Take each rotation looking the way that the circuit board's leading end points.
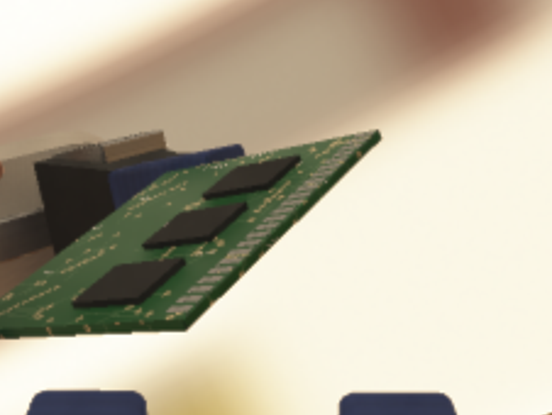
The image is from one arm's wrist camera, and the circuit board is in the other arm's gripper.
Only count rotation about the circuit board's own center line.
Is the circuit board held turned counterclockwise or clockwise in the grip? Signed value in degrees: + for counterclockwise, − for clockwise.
-16
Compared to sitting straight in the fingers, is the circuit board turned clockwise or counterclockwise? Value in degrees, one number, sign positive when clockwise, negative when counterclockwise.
16
